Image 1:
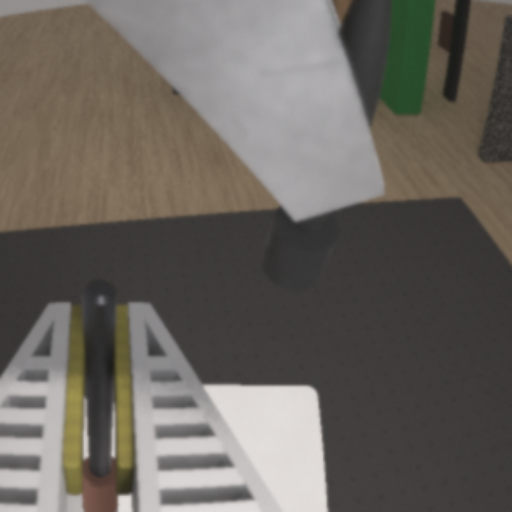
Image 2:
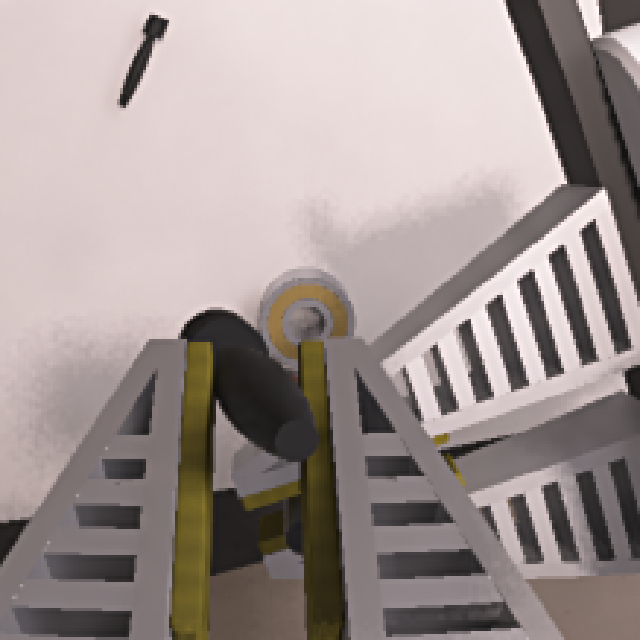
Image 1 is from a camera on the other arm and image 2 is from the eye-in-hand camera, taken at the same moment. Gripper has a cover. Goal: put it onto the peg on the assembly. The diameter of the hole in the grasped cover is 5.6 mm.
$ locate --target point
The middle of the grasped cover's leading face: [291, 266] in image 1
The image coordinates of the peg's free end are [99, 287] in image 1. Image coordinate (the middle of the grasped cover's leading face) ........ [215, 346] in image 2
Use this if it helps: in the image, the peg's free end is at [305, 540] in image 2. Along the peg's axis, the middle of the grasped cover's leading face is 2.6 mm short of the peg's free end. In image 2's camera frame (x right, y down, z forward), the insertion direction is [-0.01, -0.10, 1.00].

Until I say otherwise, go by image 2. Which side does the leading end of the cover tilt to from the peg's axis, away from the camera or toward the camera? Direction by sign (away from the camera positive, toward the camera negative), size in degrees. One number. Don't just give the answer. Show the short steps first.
Leading end at [215, 346]
30 mm back along its center line: [262, 401]
If it were straight, that would be at [202, 406]
The difference has a component of 3.0 px toward the camera
At about 10.58 px/mm, that's 3.0 / 10.58 = 0.3 mm
Its tail end leans asin(0.3 / 30) = 1° that way, so its leading end points away from the camera
Answer: 1
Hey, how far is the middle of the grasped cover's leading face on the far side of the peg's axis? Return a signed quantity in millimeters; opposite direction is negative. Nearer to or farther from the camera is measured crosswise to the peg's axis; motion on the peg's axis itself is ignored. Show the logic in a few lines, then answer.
Image 2: leading end at [215, 346], peg at [305, 540]
Image 1: leading end at [291, 266], peg at [99, 287]
Let g be the gap along the axis, d the offset away from image 2's camera, and s the offset to the right in image 2
s ≈ -10.9 mm
In image 2 it looks -24.8 mm out along the axis: 0.38 g + 0.92 d + 0.1 s = -24.8
In image 1 it looks 2.9 mm out along the axis: 0.71 g + 0.23 d - 0.67 s = 2.9
Solving: g = 2.5 mm, d = -26.8 mm
Answer: -26.8
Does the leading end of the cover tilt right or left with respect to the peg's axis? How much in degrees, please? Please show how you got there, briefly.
Leading end at [215, 346]
30 mm back along its center line: [262, 401]
If it were straight, that would be at [202, 406]
The difference has a component of 60.4 px right
At about 10.93 px/mm, that's 60.4 / 10.93 = 5.5 mm
Its tail end leans asin(5.5 / 30) = 11° that way, so its leading end points left
Answer: Left, 11°
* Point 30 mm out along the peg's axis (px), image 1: [98, 95]
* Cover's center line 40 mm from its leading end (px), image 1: [366, 25]
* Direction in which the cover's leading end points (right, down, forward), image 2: [-0.19, -0.08, 0.98]
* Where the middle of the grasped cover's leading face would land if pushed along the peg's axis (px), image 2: [216, 342]
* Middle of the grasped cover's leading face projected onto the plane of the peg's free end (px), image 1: [287, 278]
